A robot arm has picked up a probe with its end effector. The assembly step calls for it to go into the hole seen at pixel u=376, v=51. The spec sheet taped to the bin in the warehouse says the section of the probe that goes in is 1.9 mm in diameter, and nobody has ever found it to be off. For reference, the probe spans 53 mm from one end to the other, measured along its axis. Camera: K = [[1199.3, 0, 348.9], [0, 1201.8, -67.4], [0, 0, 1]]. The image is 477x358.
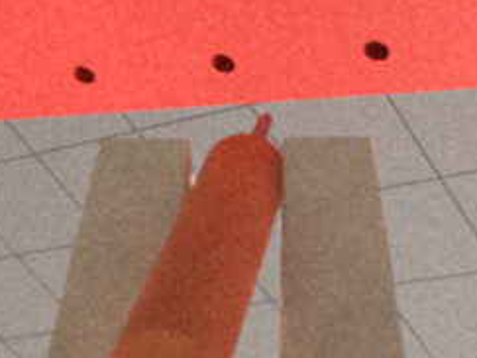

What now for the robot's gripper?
Tilt the probe's tail end 27° further from the camera, pivoting on its tip. Move the probe 9 mm to the right and 3 mm nearer to the camera. Then slide it straight in.

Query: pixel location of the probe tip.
[268, 113]

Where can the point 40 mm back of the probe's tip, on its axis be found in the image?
[194, 302]

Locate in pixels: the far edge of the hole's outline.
[372, 60]

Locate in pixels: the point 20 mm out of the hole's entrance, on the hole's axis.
[335, 184]

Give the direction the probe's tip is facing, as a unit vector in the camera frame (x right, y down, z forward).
[0.08, -0.21, 0.97]

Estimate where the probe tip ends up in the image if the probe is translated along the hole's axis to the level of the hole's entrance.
[295, 43]
